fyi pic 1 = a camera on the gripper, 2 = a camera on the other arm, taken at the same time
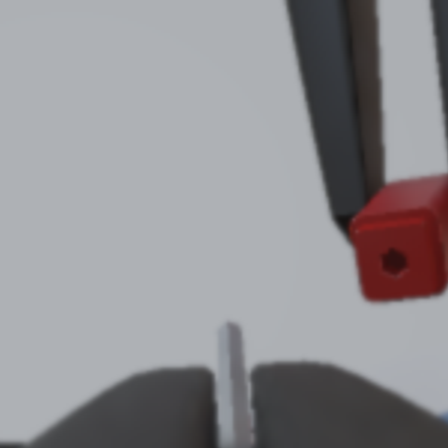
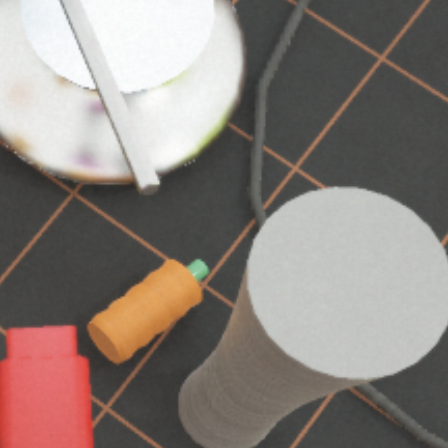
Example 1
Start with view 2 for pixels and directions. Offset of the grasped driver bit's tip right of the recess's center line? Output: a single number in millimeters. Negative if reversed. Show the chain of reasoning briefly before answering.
Tip at (150, 189), recess at (41, 342)
Gap along the axis ≈ 25.9 mm
Pushed straight in, it lands at (163, 341)
Its miss has a component of 122.1 px right
Scale that way ≈ 6.89 px/mm
Offset = 122.1 / 6.89 = 17.7 mm
So: 17.7

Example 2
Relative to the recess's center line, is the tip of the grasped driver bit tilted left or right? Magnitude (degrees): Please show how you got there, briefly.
Tip at (150, 189)
30 mm back along its center line: (89, 46)
If it were straight, that would be at (136, 35)
The difference has a component of 48.2 px left
At about 6.09 px/mm, that's 48.2 / 6.09 = 7.9 mm
Its back end leans asin(7.9 / 30) = 15° that way, so its tip points right
So: 15° right

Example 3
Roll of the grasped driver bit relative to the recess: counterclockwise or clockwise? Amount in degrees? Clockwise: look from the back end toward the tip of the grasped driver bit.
Can't tell exactly from this view: somewhere between 17° clockwise and 12° counterclockwise. A closer look or another angle would help.

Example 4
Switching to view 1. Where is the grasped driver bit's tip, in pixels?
(229, 333)

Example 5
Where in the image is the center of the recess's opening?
(393, 263)

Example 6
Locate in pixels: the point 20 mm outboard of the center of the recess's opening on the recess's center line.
(371, 295)

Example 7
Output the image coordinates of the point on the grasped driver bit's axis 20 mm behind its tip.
(232, 373)

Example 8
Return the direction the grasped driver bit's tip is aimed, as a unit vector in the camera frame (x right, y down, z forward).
[0.10, -0.16, 0.98]

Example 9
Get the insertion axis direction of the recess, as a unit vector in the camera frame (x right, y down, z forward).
[0.35, -0.19, 0.92]

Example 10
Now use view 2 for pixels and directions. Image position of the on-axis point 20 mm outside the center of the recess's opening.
(36, 224)

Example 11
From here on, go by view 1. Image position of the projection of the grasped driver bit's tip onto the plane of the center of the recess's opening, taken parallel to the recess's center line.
(273, 289)
